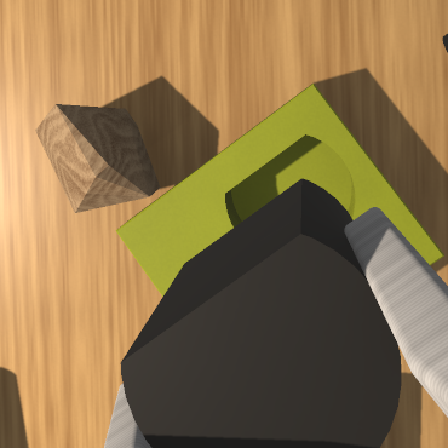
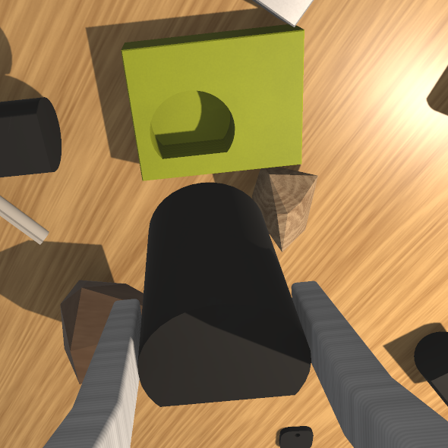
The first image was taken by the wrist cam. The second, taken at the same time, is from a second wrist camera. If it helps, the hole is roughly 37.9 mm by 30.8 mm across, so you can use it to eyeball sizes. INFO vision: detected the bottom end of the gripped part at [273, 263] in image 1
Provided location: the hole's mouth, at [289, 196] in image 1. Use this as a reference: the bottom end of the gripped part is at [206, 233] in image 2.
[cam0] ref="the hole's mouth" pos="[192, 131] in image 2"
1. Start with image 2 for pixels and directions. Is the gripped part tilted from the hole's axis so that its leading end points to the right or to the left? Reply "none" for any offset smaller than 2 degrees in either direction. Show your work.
Leading end at [206, 233]
30 mm back along its center line: [217, 312]
If it were straight, that would be at [218, 312]
The difference has a component of 1.0 px to the left
At about 4.5 px/mm, that's 1.0 / 4.5 = 0.2 mm
Its tail end leans asin(0.2 / 30) = 0° that way
So: none

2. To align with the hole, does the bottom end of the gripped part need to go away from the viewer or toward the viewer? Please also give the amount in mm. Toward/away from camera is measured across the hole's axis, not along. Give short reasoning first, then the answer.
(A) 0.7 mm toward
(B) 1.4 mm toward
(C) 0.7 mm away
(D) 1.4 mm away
Leading end at [206, 233], hole at [192, 131]
Gap along the axis ≈ 74.5 mm
Pushed straight in, it lands at [192, 134]
Its miss has a component of 2.9 px away from the viewer
Scale that way ≈ 2.08 px/mm
Offset = 2.9 / 2.08 = 1.4 mm
So: B

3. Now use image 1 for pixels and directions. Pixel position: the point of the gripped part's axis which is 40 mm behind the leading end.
[259, 351]

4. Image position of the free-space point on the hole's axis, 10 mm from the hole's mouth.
[288, 203]

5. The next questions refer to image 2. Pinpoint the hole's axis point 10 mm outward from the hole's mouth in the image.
[193, 140]

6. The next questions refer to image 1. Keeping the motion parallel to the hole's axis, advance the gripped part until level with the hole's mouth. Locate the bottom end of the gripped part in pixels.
[286, 193]
